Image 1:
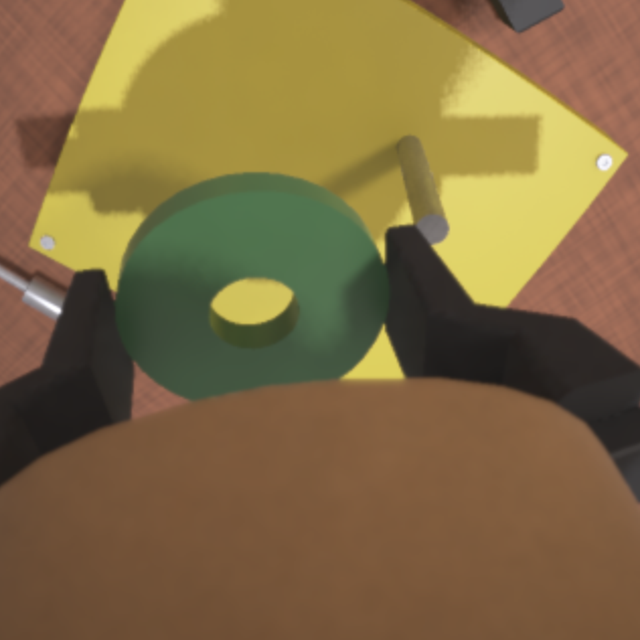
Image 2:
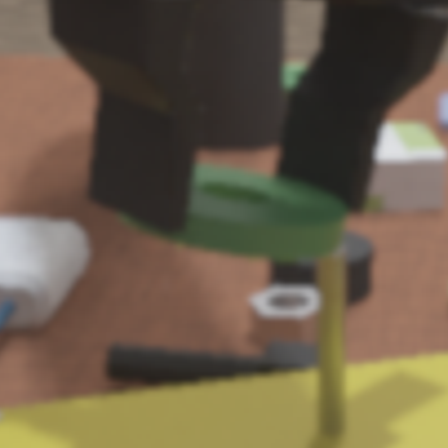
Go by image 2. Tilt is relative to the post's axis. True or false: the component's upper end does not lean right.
false
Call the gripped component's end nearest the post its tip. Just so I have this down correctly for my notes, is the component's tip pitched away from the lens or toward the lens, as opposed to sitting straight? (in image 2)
Toward
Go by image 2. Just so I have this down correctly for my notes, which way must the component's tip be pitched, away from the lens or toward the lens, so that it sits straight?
Away
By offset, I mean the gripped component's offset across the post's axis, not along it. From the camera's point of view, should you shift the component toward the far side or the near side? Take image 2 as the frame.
The far side
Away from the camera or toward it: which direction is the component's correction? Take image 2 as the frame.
Away from the camera.
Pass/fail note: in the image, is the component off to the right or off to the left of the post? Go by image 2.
Off to the left
